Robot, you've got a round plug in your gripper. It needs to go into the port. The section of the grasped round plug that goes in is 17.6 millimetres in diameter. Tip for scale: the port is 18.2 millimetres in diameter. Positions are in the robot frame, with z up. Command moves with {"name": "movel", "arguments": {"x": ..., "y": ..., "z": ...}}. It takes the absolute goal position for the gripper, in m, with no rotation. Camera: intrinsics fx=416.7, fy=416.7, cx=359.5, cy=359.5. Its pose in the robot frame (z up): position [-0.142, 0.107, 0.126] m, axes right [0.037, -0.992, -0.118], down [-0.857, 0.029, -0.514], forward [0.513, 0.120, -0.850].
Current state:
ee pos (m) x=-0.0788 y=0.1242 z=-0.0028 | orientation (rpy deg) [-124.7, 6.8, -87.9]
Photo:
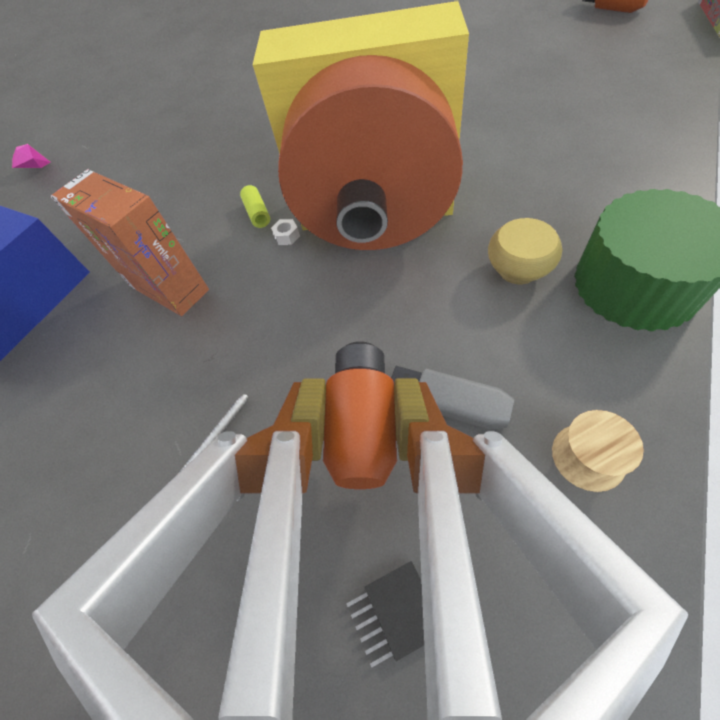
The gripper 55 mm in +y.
{"name": "movel", "arguments": {"x": -0.0788, "y": 0.1792, "z": -0.0028}}
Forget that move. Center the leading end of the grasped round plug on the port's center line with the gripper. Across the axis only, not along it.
{"name": "movel", "arguments": {"x": -0.0787, "y": 0.1221, "z": -0.0014}}
